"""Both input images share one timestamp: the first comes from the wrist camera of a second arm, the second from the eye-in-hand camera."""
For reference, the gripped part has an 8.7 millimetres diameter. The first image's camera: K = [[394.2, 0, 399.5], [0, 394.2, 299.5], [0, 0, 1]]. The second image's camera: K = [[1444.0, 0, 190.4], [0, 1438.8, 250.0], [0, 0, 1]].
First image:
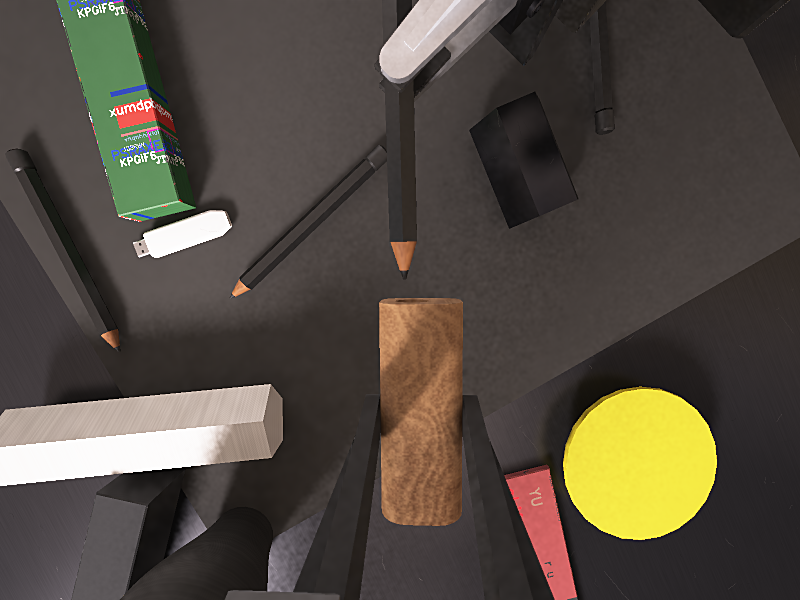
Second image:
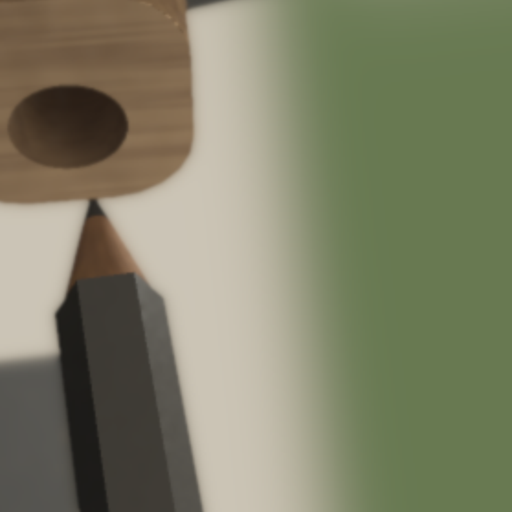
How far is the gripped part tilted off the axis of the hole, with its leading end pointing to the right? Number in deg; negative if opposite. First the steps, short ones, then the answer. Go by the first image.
Leading end at [404, 279]
50 mm back along its center line: [399, 91]
If it were straight, that would be at [403, 96]
The difference has a component of 3.5 px to the left
At about 3.71 px/mm, that's 3.5 / 3.71 = 0.9 mm
Its rear end leans asin(0.9 / 50) = 1° that way, so its leading end points to the right
Final answer: 1
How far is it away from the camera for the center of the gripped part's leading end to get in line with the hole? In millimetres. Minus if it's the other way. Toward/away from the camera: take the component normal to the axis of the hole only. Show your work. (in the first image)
The first image: leading end at [404, 279], hole at [412, 300]
The second image: leading end at [93, 201], hole at [68, 128]
Let g be the gap along the axis, d the offset away from the first image's camera, and s the offset to the right in the first image
s ≈ -2.3 mm
In the first image it looks 6.2 mm out along the axis: 1.0 g + 0.08 d = 6.2
In the second image it looks 1.8 mm across the axis (right is positive): -1.0 d - 0.1 s = 1.8
Solving: g = 6.3 mm, d = -1.6 mm
Final answer: 1.6
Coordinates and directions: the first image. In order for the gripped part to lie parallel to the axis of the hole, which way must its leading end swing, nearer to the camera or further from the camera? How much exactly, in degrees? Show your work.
If it were straight, the gripped part would be seen about 88° from end-on
It's seen about 84° from end-on
Its rear end leans 88 - 84 = 4° nearer to the camera, so its leading end points further from the camera
Final answer: nearer, 4°
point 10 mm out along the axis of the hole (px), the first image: [412, 266]
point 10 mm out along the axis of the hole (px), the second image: [71, 219]
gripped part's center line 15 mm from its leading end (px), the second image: [116, 351]
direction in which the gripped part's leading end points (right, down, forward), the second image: [-0.16, -0.78, 0.61]
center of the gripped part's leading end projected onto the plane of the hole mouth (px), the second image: [90, 145]
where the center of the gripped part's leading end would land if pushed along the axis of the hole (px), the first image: [404, 301]
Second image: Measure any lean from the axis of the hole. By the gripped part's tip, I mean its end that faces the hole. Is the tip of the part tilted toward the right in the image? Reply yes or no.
no
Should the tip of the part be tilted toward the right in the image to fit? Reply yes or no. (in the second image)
yes
